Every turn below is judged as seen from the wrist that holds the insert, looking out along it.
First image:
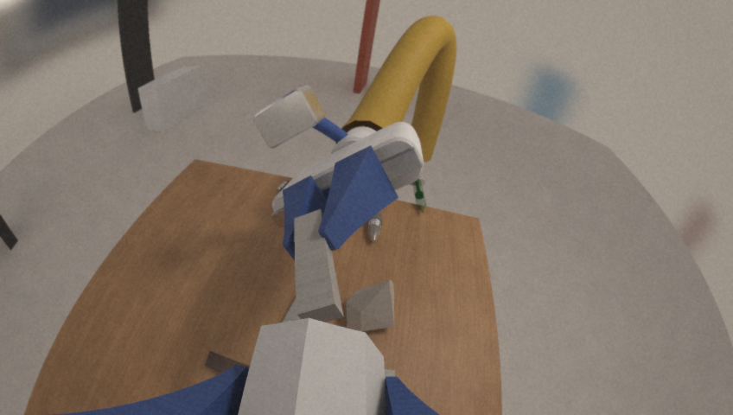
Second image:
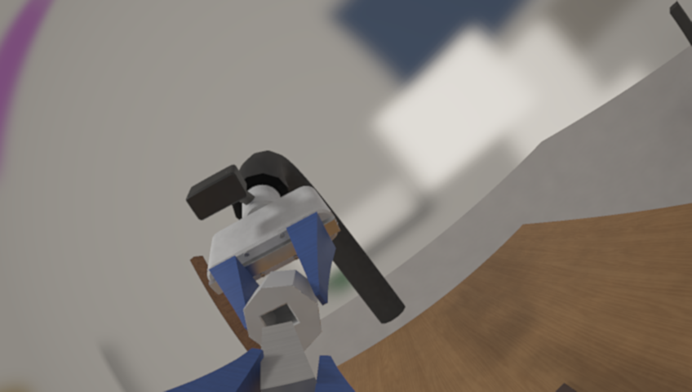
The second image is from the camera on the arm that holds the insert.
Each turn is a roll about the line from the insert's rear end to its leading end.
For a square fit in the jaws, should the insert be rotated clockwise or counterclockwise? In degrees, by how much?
clockwise, 15°

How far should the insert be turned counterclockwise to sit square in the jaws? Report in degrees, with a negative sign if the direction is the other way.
-15
